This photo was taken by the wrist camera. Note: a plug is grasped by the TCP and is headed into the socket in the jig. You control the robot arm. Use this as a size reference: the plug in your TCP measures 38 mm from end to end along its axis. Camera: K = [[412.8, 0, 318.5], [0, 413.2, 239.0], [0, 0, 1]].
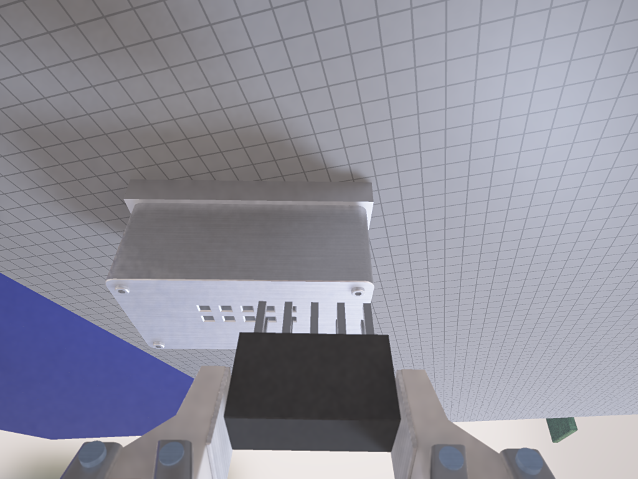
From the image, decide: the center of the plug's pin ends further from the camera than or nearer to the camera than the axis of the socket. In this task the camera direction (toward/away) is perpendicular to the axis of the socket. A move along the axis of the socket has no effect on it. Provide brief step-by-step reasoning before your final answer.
Leading end at [314, 313], socket at [248, 314]
Gap along the axis ≈ 13.0 mm
Pushed straight in, it lands at [314, 278]
Its miss has a component of 39.1 px nearer to the camera
Scale that way ≈ 1.45 px/mm
Offset = 39.1 / 1.45 = 27.0 mm
Final answer: nearer

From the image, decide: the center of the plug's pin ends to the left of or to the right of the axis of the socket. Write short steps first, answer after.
Leading end at [314, 313], socket at [248, 314]
Gap along the axis ≈ 13.0 mm
Pushed straight in, it lands at [314, 278]
Its miss has a component of 63.4 px to the right
Scale that way ≈ 2.81 px/mm
Offset = 63.4 / 2.81 = 22.6 mm
Final answer: right

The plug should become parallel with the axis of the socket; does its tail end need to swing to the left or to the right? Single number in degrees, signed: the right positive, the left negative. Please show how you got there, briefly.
Leading end at [314, 313]
30 mm back along its center line: [312, 403]
If it were straight, that would be at [314, 412]
The difference has a component of 3.4 px to the left
At about 3.77 px/mm, that's 3.4 / 3.77 = 0.9 mm
Its tail end leans asin(0.9 / 30) = 2° that way, so its leading end points to the right
Final answer: 2

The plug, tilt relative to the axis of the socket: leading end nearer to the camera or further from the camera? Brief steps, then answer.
If it were straight, the plug would be seen about 61° from end-on
It's seen about 50° from end-on
Its tail end leans 61 - 50 = 11° nearer to the camera, so its leading end points further from the camera
Final answer: further

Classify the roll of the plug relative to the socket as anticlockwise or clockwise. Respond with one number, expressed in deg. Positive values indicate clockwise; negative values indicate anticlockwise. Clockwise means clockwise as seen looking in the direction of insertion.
0

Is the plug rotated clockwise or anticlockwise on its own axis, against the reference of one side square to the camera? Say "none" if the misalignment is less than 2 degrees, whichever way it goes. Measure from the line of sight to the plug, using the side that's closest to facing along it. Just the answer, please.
none
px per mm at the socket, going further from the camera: 1.3
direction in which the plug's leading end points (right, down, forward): [0.01, -0.64, 0.77]
